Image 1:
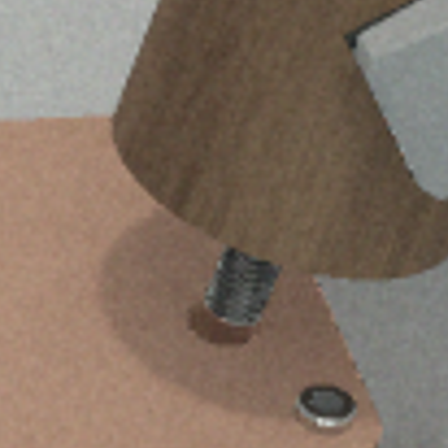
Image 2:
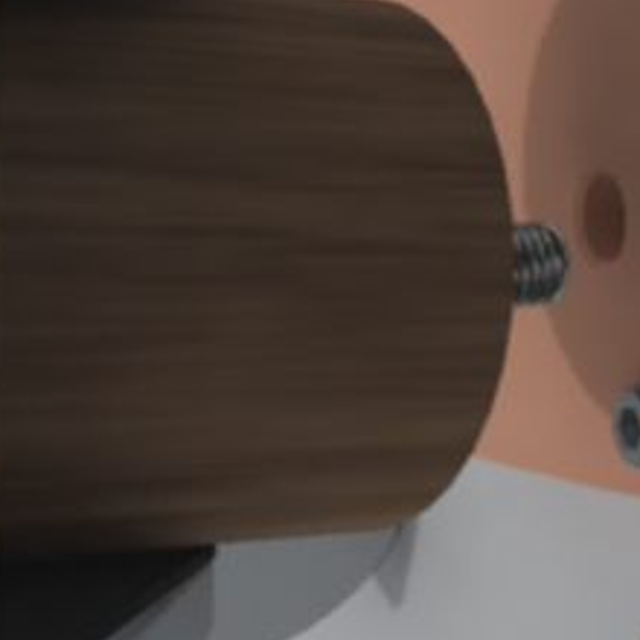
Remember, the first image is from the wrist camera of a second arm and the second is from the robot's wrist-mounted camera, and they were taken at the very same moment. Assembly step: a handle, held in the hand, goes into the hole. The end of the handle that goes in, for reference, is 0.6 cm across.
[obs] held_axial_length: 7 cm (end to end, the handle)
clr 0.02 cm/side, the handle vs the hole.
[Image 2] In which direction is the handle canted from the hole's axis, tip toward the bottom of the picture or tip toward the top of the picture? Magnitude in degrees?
3° down
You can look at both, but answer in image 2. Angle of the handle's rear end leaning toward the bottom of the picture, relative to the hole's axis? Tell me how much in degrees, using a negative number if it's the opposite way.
-3
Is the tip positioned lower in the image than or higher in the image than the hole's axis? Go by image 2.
Lower
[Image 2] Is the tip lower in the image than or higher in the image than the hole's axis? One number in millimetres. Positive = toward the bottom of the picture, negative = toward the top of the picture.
+3.1
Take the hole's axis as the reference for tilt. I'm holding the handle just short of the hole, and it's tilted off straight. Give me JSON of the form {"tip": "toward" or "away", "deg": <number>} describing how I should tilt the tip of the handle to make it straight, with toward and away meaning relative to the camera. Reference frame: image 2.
{"tip": "toward", "deg": 11}
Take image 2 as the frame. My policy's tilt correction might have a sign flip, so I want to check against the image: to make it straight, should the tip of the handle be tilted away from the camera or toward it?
The tip should be tilted toward the camera.
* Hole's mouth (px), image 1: (222, 321)
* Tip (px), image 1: (232, 309)
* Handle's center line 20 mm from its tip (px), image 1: (300, 136)
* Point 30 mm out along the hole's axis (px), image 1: (268, 70)
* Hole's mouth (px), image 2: (599, 218)
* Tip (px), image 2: (545, 264)
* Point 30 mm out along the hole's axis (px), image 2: (180, 236)
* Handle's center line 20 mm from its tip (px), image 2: (296, 264)
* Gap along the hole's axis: 4.2 mm
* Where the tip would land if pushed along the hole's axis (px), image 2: (597, 261)
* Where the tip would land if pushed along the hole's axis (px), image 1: (226, 342)
